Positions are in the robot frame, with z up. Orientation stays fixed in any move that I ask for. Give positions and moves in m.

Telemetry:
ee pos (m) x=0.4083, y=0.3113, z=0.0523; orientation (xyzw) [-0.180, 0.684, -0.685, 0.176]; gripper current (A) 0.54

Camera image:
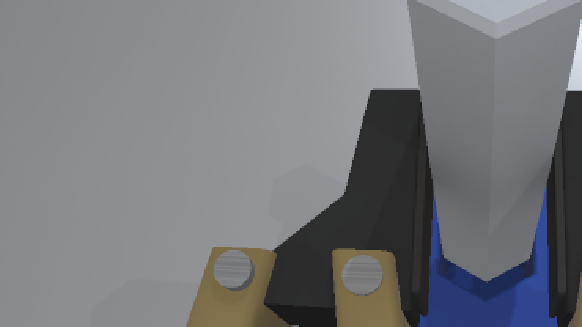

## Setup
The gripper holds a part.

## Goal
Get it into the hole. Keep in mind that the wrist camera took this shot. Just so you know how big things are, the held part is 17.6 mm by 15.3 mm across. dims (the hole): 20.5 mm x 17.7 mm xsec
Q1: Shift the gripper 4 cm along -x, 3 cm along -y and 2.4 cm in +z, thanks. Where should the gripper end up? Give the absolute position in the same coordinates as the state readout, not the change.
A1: x=0.3683, y=0.2813, z=0.0763
